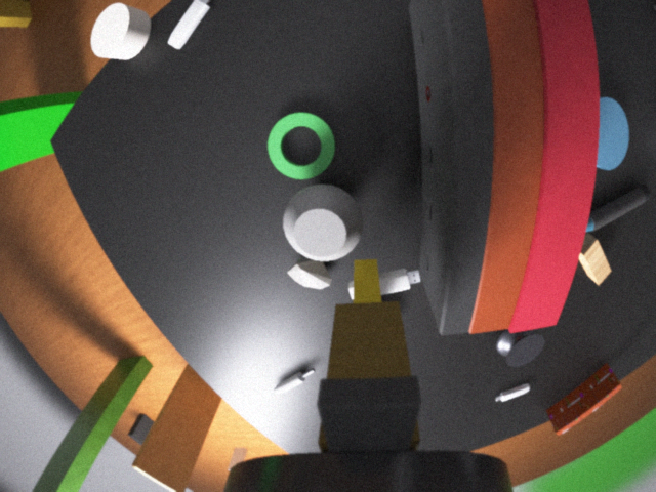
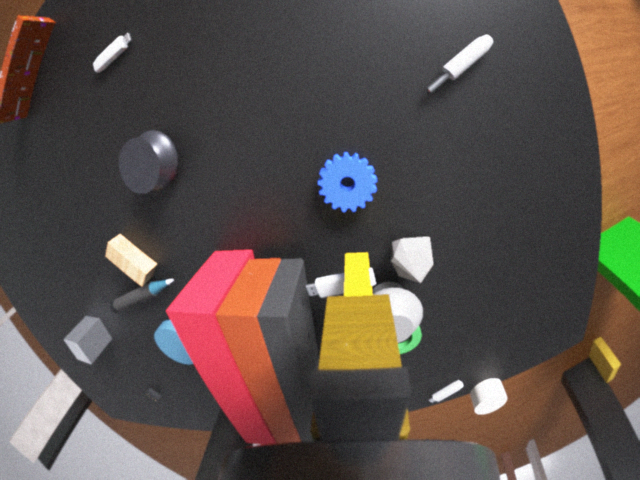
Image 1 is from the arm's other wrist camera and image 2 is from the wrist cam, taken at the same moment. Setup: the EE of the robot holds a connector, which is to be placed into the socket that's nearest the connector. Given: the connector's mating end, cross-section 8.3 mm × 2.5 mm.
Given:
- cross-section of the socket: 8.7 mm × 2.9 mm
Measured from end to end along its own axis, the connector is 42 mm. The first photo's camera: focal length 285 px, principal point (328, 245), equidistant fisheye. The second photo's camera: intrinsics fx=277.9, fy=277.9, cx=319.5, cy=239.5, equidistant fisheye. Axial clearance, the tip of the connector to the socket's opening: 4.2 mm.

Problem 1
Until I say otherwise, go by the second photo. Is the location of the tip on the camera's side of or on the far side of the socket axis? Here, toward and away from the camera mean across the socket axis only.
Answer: Camera's side
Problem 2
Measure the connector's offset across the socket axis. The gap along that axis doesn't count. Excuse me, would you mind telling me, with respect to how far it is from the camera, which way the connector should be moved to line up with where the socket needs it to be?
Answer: Farther from the camera
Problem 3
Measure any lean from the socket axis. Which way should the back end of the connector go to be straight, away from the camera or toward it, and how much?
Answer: Away from the camera, 7 degrees.
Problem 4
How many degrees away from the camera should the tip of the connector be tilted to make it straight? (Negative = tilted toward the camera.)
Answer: -7°
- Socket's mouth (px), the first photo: (428, 263)
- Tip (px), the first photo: (419, 275)
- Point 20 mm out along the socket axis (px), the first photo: (393, 265)
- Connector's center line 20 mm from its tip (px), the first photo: (386, 283)
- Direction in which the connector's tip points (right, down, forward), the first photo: [0.95, -0.24, -0.21]
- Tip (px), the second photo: (307, 290)
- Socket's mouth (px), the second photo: (302, 303)
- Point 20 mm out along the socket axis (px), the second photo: (334, 302)
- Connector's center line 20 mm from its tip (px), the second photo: (338, 284)
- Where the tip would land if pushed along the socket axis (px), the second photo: (301, 290)
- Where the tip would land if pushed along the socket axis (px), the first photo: (426, 274)
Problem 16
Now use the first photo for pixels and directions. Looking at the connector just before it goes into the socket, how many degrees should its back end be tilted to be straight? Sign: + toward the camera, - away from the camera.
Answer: +6°
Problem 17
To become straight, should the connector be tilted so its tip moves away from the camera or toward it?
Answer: It should be tilted so its tip moves away from the camera.
